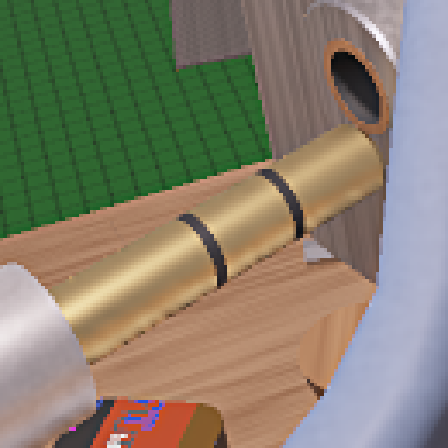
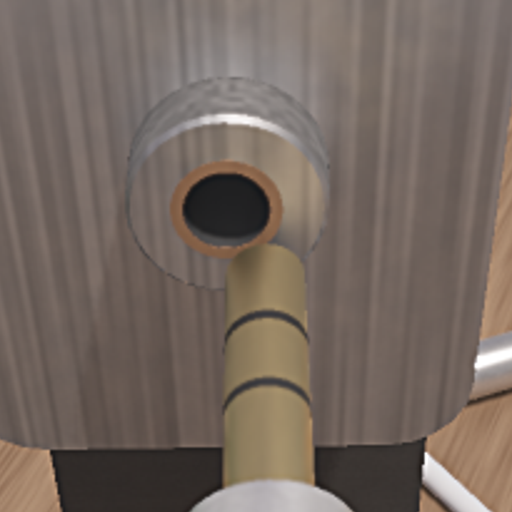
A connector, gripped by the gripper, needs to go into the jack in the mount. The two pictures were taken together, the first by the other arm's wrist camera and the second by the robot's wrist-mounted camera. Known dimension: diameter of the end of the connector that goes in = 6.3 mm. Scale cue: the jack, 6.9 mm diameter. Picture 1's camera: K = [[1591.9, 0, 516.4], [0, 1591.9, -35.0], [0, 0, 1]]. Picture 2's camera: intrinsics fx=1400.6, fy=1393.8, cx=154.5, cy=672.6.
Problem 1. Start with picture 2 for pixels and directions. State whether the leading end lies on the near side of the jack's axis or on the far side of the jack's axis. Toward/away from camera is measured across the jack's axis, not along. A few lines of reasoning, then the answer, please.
Picture 2: leading end at (264,270), jack at (226,210)
Picture 1: leading end at (367,152), jack at (356,87)
Let g be the gap along the axis, d the offset away from picture 2's camera, and s the offset to the right in picture 2
s ≈ 3.2 mm
In picture 2 it looks 4.4 mm out along the axis: 0.57 g + 0.82 d - 0.02 s = 4.4
In picture 1 it looks 1.7 mm out along the axis: 0.89 g + 0.29 d - 0.35 s = 1.7
Solving: g = 1.8 mm, d = 4.2 mm
=> far side
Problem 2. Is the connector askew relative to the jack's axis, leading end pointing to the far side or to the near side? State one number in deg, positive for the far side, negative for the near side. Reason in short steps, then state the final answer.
If it were straight, the connector would be seen about 37° from end-on
It's seen about 37° from end-on
Its back end leans 37 - 37 = 0°
=> 0
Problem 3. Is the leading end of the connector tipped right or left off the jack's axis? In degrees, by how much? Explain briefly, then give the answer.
Leading end at (264,270)
20 mm back along its center line: (267,443)
If it were straight, that would be at (261,444)
The difference has a component of 6.7 px right
At about 14.02 px/mm, that's 6.7 / 14.02 = 0.5 mm
Its back end leans asin(0.5 / 20) = 1° that way, so its leading end points left
=> 1 degree left
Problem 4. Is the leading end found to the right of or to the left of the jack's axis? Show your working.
Leading end at (264,270), jack at (226,210)
Gap along the axis ≈ 1.9 mm
Pushed straight in, it lands at (265,255)
Its miss has a component of 40.2 px right
Scale that way ≈ 12.56 px/mm
Offset = 40.2 / 12.56 = 3.2 mm
=> right
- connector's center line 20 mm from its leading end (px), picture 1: (165,271)
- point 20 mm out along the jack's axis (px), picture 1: (151,197)
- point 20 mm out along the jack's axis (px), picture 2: (217,381)
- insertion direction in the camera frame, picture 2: [0.06, -0.80, 0.60]
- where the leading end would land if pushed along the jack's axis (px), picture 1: (384,142)
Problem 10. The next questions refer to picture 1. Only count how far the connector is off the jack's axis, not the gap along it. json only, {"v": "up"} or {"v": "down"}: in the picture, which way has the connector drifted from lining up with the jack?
{"v": "down"}
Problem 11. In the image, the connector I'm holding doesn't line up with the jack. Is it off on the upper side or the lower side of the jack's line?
lower
